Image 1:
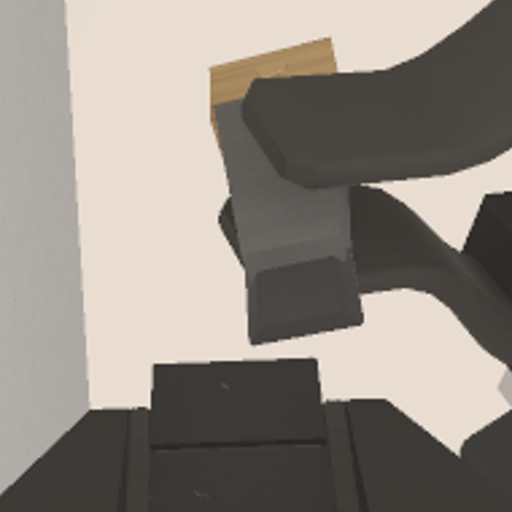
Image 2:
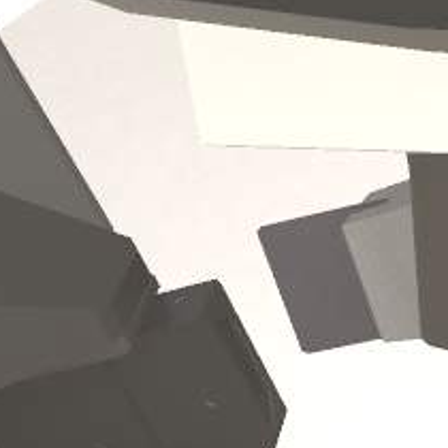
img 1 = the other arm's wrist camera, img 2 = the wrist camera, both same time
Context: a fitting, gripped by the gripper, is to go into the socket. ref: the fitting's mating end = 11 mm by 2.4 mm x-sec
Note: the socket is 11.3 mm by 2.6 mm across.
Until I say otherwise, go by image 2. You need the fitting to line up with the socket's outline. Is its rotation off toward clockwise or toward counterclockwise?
It's off toward clockwise.

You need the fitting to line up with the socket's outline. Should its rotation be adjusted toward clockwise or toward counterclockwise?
It should be adjusted toward counterclockwise.

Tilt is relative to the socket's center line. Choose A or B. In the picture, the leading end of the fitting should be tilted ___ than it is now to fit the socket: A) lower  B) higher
A

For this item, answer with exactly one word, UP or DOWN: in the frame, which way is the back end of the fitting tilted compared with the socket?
DOWN

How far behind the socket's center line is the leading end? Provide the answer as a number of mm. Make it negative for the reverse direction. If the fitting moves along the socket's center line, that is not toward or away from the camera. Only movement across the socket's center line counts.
-3.7

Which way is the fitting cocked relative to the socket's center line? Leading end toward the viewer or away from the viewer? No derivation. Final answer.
Away

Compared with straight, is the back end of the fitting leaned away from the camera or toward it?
Toward the camera
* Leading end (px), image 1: [304, 327]
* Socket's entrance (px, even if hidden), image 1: [235, 378]
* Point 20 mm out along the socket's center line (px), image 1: [227, 229]
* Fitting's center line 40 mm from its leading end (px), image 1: [278, 104]
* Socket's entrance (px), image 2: [249, 366]
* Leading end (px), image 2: [284, 286]
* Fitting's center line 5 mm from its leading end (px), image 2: [342, 274]
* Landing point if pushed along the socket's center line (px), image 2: [214, 304]
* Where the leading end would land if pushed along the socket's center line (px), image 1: [310, 378]

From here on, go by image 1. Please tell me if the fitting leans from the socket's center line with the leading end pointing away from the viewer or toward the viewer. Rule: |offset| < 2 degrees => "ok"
Toward

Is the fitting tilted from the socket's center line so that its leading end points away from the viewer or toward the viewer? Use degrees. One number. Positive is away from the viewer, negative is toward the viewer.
-4
